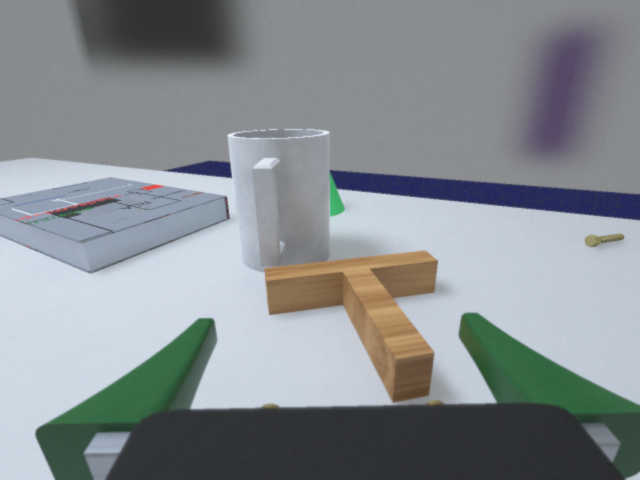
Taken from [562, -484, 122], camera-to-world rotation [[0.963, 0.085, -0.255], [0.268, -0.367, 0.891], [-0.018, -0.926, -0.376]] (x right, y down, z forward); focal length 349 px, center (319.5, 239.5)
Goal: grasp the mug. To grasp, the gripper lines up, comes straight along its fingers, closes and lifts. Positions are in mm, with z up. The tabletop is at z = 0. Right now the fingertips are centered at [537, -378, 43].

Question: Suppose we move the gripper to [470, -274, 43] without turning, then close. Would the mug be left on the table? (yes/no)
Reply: no

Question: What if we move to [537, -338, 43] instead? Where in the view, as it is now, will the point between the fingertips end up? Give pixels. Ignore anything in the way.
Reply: [356, 277]

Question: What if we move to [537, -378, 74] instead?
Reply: [338, 252]

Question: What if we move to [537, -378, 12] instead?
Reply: [337, 391]

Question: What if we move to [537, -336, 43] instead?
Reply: [357, 275]

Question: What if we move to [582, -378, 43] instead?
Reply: [464, 346]

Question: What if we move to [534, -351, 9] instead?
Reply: [343, 352]
